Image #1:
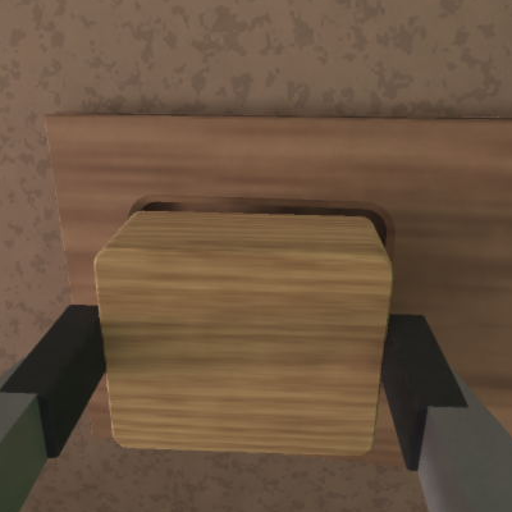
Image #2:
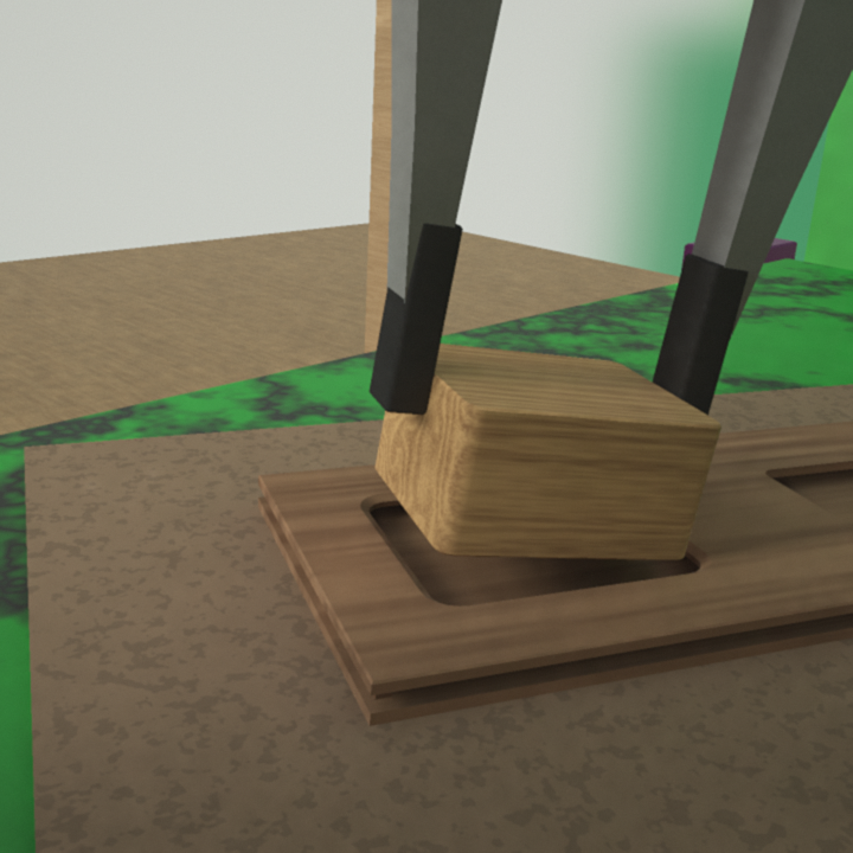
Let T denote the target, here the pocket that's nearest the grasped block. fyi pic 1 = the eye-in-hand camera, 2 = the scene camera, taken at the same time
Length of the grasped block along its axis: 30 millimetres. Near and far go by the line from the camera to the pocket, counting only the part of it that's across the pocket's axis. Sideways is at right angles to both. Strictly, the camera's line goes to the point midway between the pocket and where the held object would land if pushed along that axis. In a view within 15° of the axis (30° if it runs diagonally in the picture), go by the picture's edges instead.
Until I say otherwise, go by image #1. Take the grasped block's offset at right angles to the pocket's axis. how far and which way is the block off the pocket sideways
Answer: 1.5 mm left
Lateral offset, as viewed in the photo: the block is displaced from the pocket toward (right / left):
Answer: Left
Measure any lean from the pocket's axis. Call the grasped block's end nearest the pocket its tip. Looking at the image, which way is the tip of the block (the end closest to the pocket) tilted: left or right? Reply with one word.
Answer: left
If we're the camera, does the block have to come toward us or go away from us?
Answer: away from us
